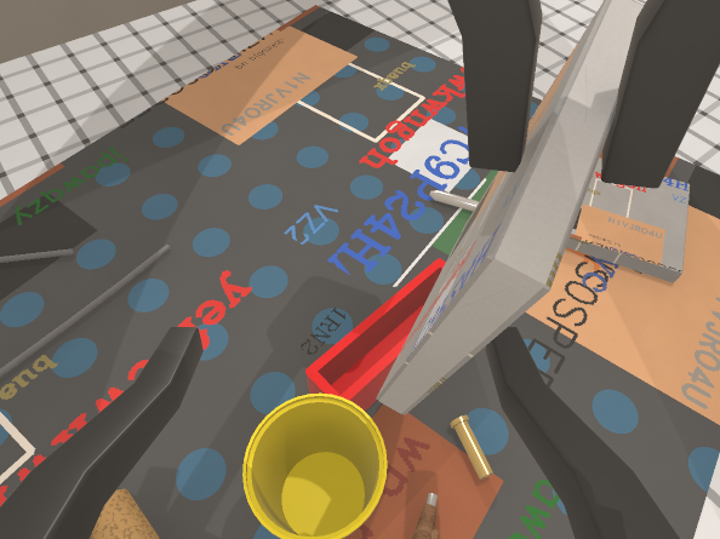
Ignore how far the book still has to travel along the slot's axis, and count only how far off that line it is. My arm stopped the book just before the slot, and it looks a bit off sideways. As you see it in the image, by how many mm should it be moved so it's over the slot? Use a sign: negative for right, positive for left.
+14.9 mm
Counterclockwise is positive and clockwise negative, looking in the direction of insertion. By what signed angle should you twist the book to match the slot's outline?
-19°
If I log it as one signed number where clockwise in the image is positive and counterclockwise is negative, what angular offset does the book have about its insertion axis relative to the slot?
-19°
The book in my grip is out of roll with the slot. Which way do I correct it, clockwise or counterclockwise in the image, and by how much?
Clockwise, by 19°.
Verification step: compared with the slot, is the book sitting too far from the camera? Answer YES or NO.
NO
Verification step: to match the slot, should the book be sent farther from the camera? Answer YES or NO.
YES
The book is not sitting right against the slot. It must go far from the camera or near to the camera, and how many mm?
Far from the camera, by 20.0 mm.
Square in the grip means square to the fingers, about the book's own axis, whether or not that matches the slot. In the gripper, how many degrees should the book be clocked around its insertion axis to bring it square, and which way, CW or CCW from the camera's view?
10° CCW
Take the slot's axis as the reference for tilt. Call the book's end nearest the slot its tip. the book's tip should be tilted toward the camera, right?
yes
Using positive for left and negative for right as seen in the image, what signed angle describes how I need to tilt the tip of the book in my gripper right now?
-9°
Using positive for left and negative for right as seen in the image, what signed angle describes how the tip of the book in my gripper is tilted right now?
9°
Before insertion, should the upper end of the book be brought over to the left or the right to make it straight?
left
